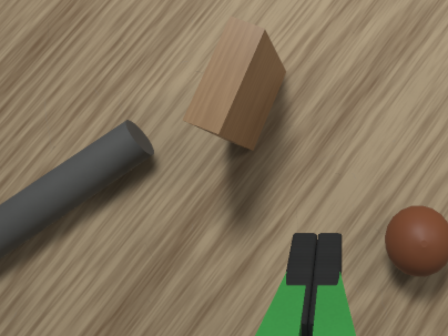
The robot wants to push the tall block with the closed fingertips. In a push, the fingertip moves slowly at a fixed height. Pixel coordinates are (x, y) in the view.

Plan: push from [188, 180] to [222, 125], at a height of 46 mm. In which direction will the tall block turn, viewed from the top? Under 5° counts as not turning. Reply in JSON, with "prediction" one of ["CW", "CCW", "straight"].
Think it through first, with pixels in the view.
In the view, it goes mostly up.
The center of mass is at [243, 91].
The push's line passes through the center of mass.
Pushing up, through the center of mass, slides it with almost no turn.
Answer: {"prediction": "straight"}
